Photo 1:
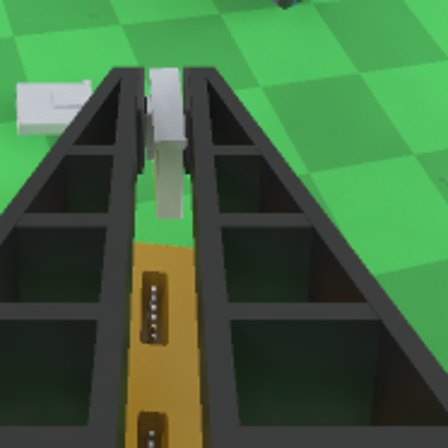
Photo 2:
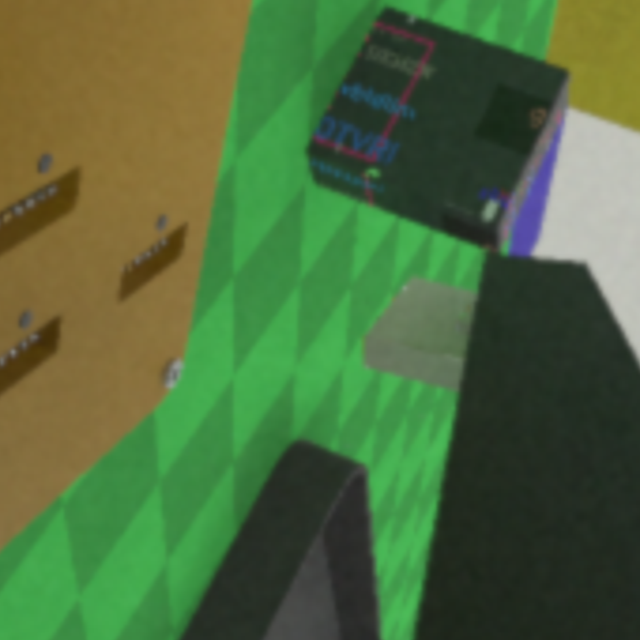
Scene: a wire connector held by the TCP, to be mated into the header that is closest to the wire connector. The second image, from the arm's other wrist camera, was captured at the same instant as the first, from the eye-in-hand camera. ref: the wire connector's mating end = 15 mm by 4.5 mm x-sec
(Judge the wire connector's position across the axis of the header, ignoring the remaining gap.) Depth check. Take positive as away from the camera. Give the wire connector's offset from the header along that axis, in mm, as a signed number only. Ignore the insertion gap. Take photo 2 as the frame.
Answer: +3
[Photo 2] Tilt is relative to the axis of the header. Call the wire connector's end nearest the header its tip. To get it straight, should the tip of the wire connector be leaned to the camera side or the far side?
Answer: Lean it 5° to the camera side.
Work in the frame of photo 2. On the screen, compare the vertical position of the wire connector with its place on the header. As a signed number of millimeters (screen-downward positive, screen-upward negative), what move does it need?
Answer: +4 mm
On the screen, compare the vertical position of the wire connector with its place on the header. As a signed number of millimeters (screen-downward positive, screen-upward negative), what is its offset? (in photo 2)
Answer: -4 mm
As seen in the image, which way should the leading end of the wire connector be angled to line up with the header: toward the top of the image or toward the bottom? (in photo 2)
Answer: top
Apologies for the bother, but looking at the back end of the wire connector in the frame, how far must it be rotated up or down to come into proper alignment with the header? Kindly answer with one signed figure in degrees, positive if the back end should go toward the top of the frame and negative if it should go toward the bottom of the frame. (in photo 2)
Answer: -7°
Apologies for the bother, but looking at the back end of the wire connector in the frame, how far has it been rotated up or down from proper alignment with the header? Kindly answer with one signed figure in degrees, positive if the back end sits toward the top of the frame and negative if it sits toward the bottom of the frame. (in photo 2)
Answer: +7°
